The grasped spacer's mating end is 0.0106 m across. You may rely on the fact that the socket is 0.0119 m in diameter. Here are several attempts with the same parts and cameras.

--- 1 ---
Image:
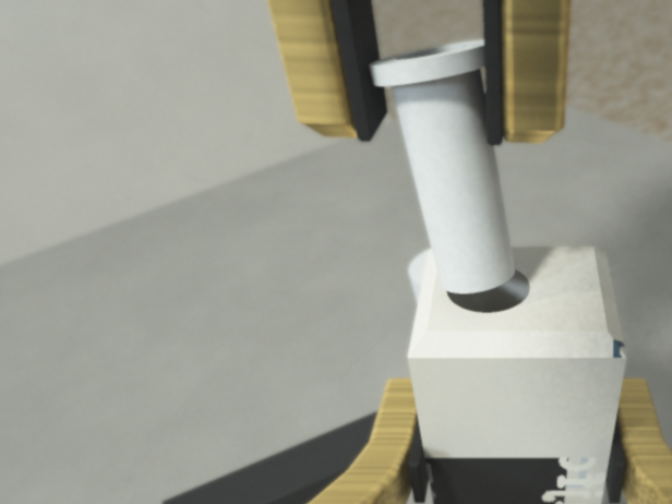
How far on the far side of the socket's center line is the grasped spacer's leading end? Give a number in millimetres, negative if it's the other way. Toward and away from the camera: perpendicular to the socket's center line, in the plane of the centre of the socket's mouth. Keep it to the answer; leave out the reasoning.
-0.4
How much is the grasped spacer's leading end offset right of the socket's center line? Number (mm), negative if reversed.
-1.4
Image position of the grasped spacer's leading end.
(477, 275)

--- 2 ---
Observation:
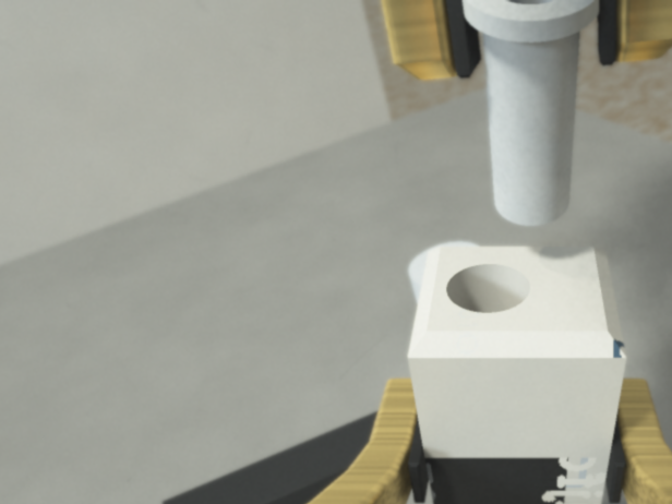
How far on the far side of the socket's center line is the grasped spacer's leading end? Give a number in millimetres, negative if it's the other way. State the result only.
7.7
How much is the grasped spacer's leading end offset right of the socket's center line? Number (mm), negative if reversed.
6.3
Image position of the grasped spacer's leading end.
(532, 199)

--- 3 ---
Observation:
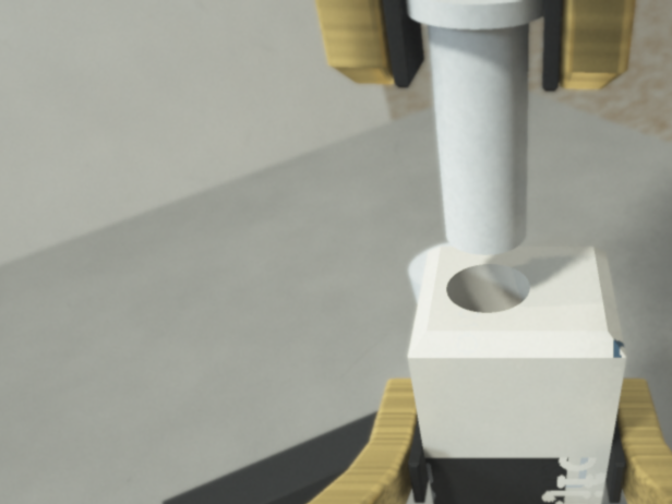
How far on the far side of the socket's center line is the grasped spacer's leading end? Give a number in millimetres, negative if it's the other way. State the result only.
0.0
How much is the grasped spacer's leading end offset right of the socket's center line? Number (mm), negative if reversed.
0.1
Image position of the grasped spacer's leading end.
(486, 233)

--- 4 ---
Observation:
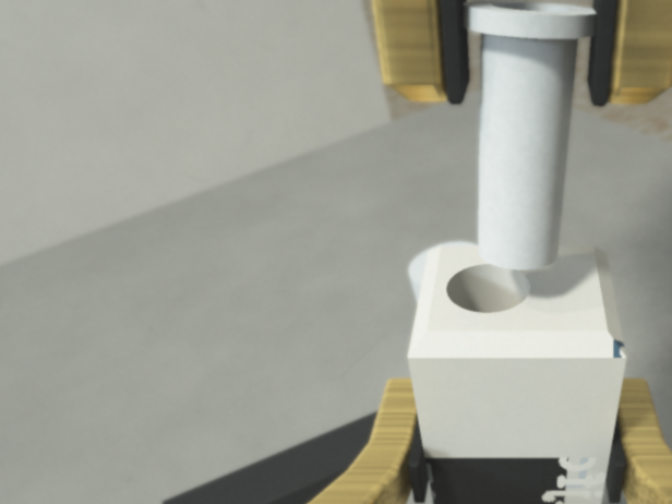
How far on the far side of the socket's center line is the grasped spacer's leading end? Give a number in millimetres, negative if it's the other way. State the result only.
-1.5
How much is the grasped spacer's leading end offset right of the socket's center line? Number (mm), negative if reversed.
4.2
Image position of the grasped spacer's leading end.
(518, 252)

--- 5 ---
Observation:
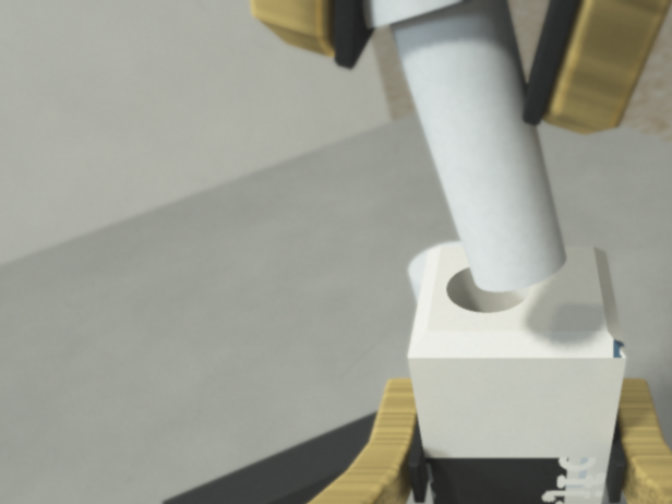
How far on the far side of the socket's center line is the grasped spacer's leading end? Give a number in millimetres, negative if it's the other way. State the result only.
-14.2
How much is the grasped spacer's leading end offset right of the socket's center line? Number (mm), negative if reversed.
4.0
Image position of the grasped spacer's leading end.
(519, 267)

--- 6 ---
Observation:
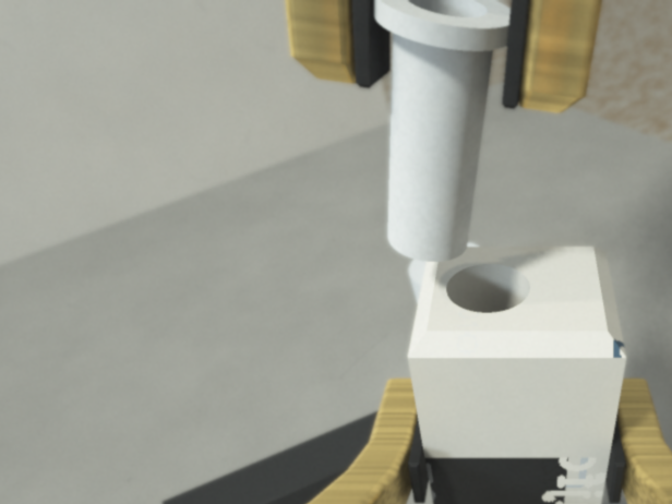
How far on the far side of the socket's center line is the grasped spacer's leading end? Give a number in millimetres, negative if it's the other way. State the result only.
1.2
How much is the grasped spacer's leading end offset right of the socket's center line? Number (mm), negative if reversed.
-7.7
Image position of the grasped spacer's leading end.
(428, 239)
